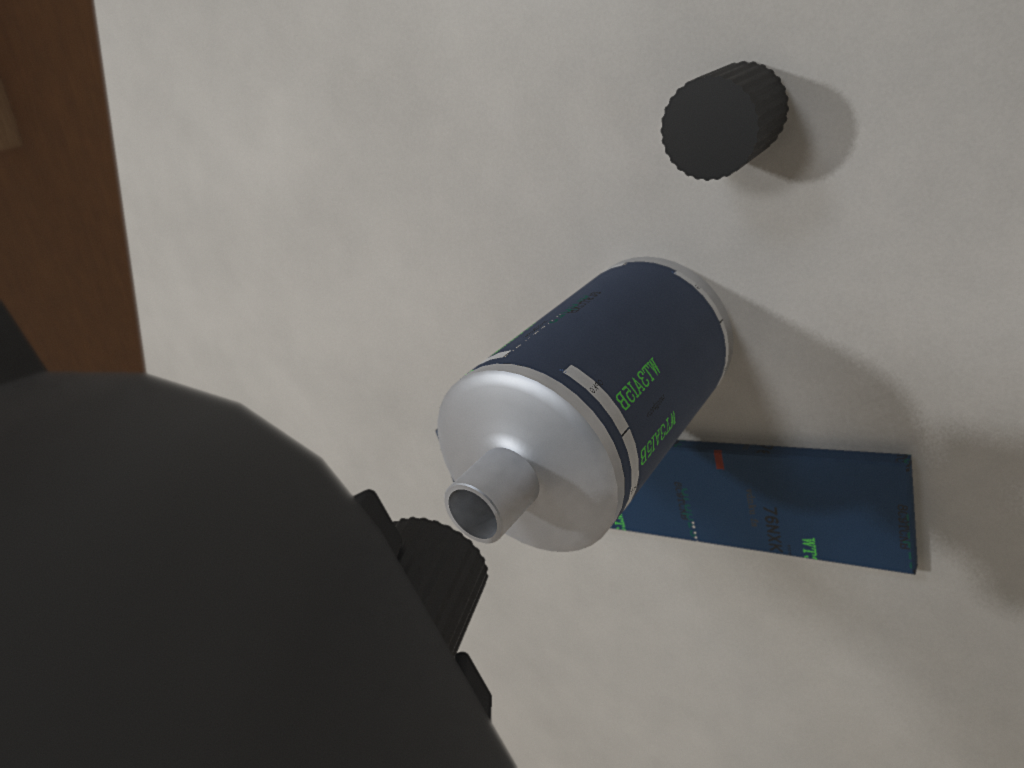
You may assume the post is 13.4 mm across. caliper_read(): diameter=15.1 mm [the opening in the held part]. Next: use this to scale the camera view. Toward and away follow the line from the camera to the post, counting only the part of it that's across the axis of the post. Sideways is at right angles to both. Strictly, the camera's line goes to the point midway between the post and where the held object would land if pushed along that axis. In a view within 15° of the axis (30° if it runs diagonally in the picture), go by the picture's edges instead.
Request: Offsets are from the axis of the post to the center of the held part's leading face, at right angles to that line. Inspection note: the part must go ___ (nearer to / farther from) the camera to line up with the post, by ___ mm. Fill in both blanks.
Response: Farther from, 1.9 mm
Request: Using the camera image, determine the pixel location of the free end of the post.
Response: (472, 514)
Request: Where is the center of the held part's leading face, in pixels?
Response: (434, 558)
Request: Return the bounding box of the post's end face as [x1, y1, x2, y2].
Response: [443, 483, 502, 544]
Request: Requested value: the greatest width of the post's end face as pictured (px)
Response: 72 px
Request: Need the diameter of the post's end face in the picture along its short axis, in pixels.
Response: 43 px
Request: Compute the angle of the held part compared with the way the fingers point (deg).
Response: 29°
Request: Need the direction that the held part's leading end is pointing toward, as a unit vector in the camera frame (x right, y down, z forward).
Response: [0.30, -0.57, 0.76]
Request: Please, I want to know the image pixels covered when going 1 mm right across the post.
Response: 5.4
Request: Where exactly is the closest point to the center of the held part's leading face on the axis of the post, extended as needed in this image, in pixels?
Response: (427, 559)
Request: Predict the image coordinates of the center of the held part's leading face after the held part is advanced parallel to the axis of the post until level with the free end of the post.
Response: (479, 513)
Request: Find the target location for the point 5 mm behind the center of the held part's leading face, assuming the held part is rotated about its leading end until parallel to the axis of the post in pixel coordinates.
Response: (415, 577)
